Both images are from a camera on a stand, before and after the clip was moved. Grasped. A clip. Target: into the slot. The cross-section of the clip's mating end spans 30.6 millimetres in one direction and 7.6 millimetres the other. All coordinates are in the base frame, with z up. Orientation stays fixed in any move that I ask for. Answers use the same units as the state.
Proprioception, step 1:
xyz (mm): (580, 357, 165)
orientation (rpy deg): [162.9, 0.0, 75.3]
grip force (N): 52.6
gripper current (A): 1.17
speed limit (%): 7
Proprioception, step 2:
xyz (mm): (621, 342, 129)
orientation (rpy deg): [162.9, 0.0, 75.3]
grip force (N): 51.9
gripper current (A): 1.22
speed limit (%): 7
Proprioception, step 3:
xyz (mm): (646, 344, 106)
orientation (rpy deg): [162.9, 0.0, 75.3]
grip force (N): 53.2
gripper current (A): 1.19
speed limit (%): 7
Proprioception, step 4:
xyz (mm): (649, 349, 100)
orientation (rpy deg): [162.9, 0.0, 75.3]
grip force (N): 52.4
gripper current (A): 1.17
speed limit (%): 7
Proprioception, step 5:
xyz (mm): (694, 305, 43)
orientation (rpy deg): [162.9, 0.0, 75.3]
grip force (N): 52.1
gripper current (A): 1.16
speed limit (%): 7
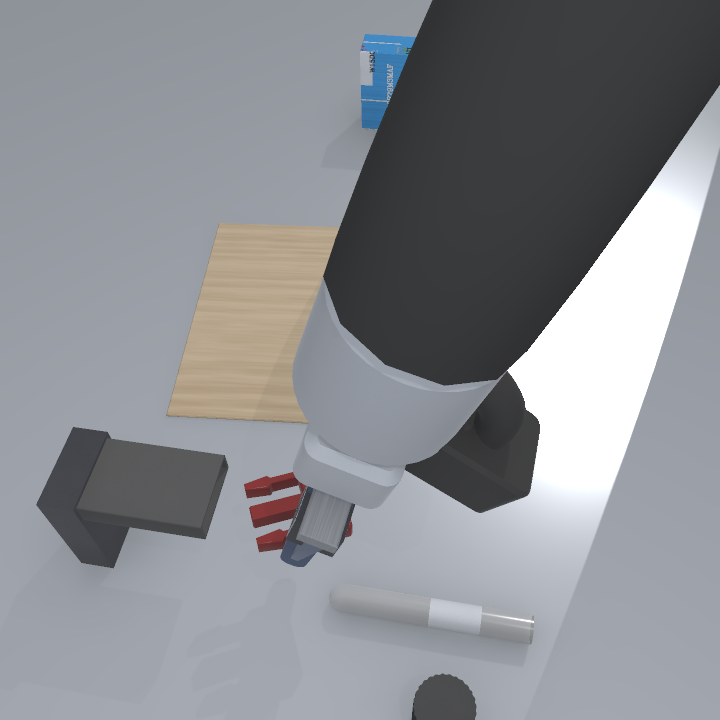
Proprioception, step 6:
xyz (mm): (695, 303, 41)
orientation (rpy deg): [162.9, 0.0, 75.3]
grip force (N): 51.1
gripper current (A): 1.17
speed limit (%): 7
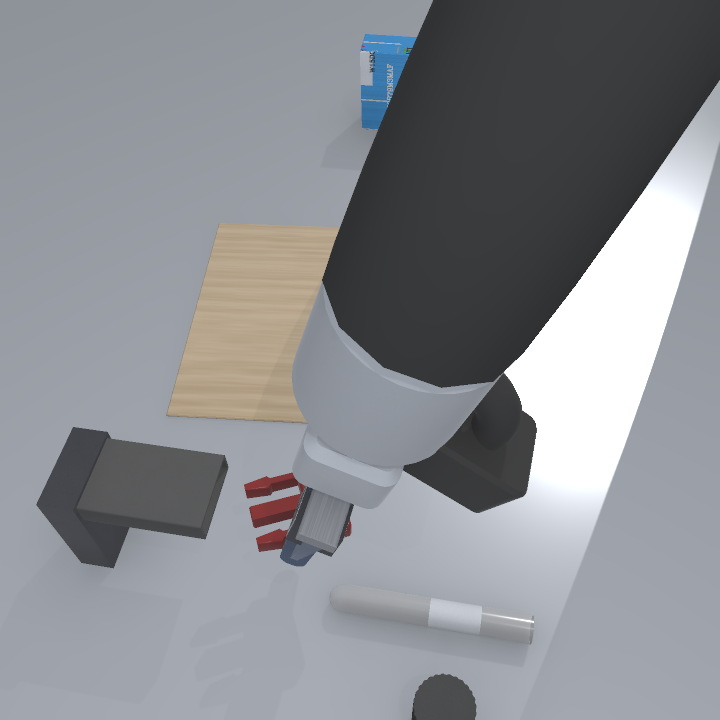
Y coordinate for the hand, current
303
